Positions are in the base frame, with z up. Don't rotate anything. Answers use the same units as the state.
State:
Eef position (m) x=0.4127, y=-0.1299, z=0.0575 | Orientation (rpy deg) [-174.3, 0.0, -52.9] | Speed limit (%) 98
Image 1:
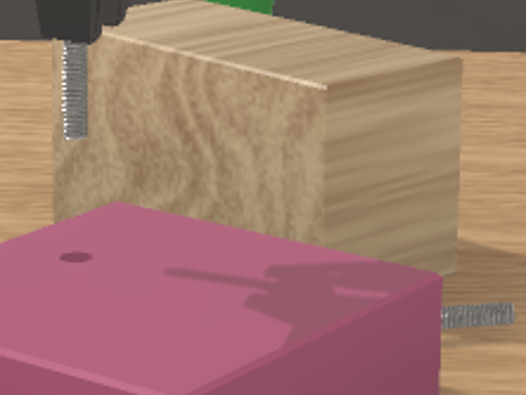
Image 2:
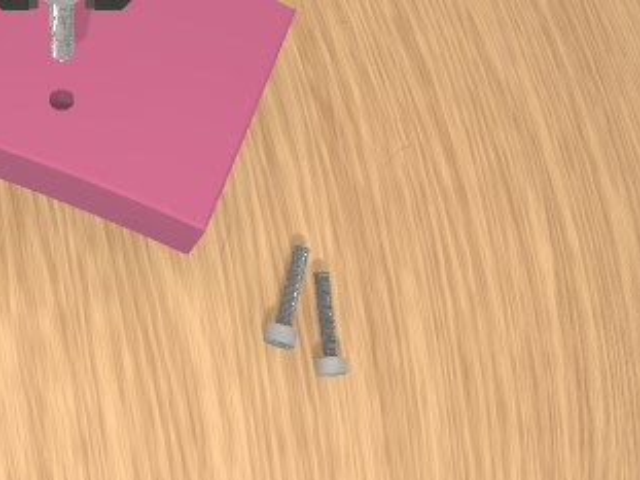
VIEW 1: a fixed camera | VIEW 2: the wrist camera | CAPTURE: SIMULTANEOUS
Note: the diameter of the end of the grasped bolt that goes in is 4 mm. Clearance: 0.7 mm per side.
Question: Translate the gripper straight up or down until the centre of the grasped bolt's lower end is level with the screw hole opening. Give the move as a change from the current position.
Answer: x=0.0000, y=0.0000, z=-0.0196
